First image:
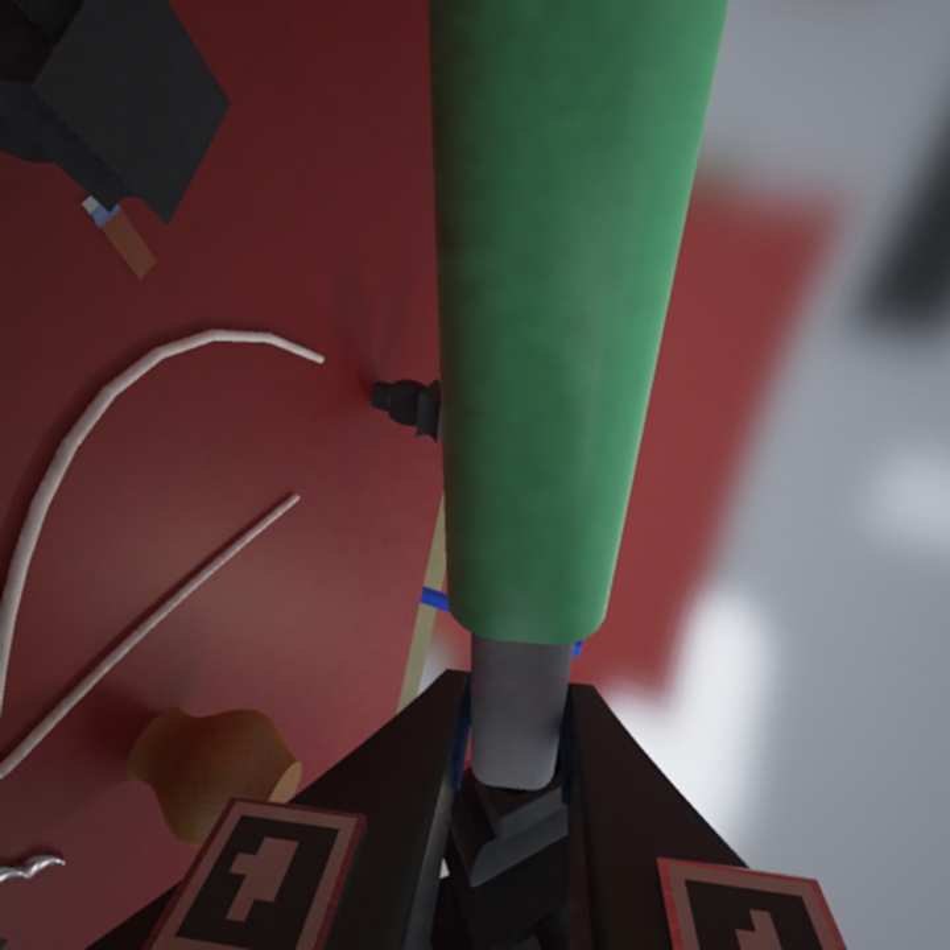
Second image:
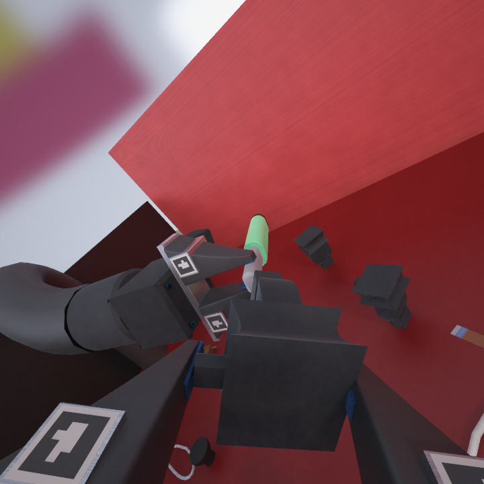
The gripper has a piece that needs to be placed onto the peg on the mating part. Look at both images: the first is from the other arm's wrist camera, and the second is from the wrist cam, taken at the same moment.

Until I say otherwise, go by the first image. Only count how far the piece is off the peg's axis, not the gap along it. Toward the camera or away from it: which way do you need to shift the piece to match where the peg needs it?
Toward

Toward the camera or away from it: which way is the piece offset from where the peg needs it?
Away

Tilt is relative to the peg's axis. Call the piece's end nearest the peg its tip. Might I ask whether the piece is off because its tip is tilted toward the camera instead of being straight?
Yes

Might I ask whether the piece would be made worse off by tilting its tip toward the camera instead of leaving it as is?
Yes

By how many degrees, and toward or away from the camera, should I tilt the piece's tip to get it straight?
7 degrees, away from the camera.

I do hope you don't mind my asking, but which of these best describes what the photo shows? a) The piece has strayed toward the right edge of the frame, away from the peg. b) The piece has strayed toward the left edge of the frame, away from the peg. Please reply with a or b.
a
